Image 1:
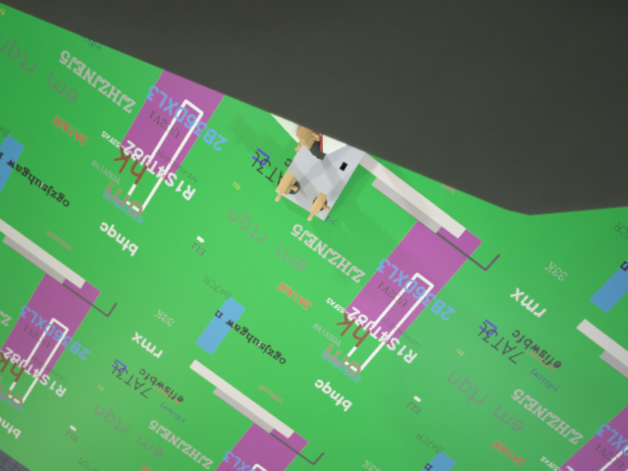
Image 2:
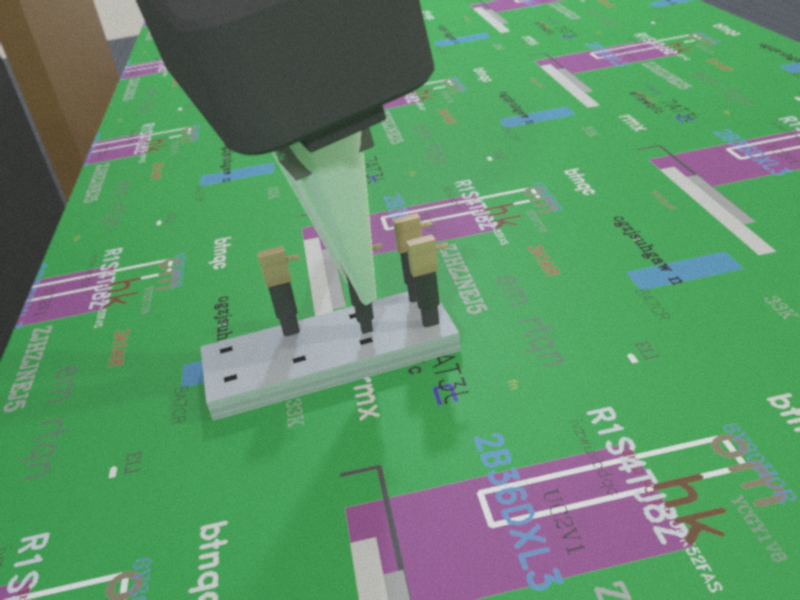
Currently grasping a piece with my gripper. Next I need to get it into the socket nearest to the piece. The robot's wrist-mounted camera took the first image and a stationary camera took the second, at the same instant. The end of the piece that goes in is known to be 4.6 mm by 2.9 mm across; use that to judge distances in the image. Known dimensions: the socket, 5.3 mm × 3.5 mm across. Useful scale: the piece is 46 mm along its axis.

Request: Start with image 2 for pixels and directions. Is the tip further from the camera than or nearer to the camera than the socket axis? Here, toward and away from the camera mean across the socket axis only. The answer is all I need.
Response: further
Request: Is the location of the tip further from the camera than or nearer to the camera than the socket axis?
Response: further
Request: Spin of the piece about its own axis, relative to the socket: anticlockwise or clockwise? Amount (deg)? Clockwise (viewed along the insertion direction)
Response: Unclear from this view: somewhere between 18.0° clockwise and 14.0° anticlockwise. A closer look or another angle would help.
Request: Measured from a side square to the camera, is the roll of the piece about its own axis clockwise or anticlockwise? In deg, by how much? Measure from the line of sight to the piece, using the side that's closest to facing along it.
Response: Can't tell exactly from this view: probably between 14.0° clockwise and 19.0° anticlockwise. I'd look again from closer, or from another side.
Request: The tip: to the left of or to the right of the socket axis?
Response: right
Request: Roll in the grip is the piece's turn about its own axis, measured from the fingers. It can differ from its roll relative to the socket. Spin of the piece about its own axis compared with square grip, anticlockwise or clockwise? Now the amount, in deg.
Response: Can't tell exactly from this view: probably between 28.0° clockwise and 4.0° anticlockwise. A closer look or another angle would help.
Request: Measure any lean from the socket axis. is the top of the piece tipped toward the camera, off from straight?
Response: yes
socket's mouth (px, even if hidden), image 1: [317, 150]
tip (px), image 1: [322, 156]
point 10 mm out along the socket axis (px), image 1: [316, 146]
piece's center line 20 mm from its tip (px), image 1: [316, 146]
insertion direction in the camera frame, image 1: [0.06, -0.12, 0.99]
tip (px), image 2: [367, 330]
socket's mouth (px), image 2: [366, 341]
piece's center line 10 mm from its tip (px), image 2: [364, 313]
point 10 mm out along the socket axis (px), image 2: [362, 321]
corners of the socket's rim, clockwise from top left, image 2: [358, 340], [371, 336], [373, 341], [360, 345]
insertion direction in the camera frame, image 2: [0.12, 0.82, 0.56]
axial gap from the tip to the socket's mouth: 1 mm
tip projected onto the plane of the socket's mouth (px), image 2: [367, 333]
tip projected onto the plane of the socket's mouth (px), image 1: [322, 157]
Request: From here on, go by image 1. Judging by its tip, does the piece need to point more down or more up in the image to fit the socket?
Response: up
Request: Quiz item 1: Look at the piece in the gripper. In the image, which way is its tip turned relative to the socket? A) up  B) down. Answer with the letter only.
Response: B
